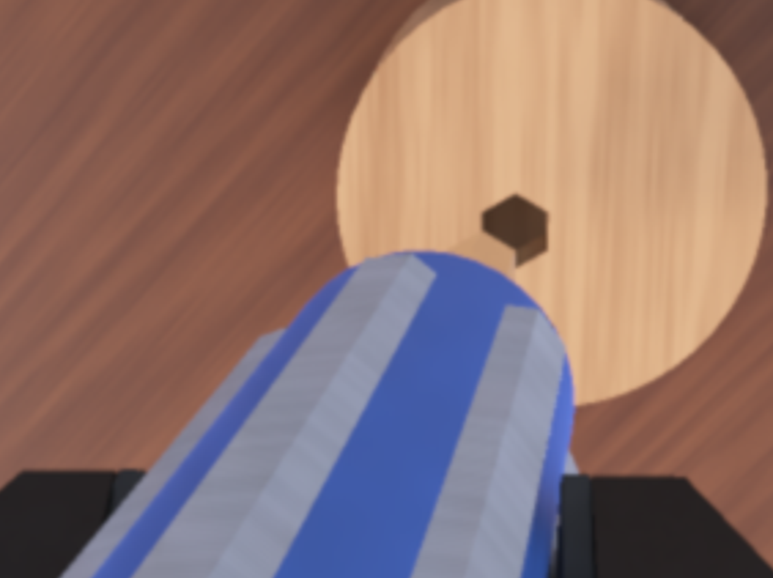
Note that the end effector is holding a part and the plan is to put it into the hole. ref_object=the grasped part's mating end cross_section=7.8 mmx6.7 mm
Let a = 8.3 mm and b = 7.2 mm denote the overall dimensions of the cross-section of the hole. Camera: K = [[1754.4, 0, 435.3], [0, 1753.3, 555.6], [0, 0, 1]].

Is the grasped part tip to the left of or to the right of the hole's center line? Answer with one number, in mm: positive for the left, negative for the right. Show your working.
Tip at [481, 268], hole at [515, 231]
Gap along the axis ≈ 15.6 mm
Pushed straight in, it lands at [482, 236]
Its miss has a component of 32.7 px to the left
Scale that way ≈ 9.31 px/mm
Offset = 32.7 / 9.31 = 3.5 mm
Answer: 3.5
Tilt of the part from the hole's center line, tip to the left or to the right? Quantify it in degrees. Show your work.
Tip at [481, 268]
50 mm back along its center line: [415, 420]
If it were straight, that would be at [478, 421]
The difference has a component of 63.1 px to the left
At about 13.69 px/mm, that's 63.1 / 13.69 = 4.6 mm
Its tail end leans asin(4.6 / 50) = 5° that way, so its tip points to the right
Answer: Right, 5 degrees
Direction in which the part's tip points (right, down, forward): [0.12, -0.37, 0.92]
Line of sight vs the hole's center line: 12 degrees
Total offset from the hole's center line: 3.6 mm
